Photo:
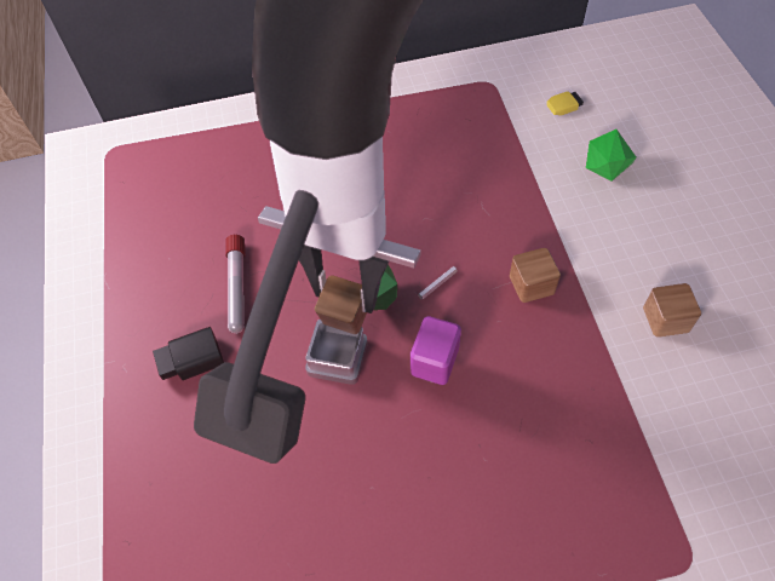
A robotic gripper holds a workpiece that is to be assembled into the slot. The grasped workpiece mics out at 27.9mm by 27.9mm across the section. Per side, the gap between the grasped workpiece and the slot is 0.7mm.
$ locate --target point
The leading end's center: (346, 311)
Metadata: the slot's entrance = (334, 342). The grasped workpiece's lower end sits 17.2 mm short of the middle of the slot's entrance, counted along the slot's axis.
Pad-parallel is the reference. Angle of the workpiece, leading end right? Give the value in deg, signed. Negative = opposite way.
-1
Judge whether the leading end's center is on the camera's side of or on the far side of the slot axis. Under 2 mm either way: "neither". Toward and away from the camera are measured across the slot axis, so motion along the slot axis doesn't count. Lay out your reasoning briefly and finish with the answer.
Leading end at (346, 311), slot at (334, 342)
Gap along the axis ≈ 17.2 mm
Pushed straight in, it lands at (348, 323)
Its miss has a component of 16.2 px away from the camera
Scale that way ≈ 1.25 px/mm
Offset = 16.2 / 1.25 = 13.0 mm
Answer: Far side
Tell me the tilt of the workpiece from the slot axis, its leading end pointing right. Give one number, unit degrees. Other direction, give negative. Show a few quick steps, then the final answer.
Leading end at (346, 311)
20 mm back along its center line: (341, 301)
If it were straight, that would be at (344, 295)
The difference has a component of 3.5 px left
At about 1.52 px/mm, that's 3.5 / 1.52 = 2.3 mm
Its tail end leans asin(2.3 / 20) = 7° that way, so its leading end points right
Answer: 7
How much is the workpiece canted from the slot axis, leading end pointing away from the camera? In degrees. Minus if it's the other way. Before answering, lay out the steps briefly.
If it were straight, the workpiece would be seen about 31° from end-on
It's seen about 22° from end-on
Its tail end leans 31 - 22 = 9° towards the camera, so its leading end points away from the camera
Answer: 9
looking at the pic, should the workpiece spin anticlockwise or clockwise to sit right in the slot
anticlockwise
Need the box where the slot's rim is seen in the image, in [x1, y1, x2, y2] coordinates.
[308, 321, 359, 365]
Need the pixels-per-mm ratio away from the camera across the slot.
1.3
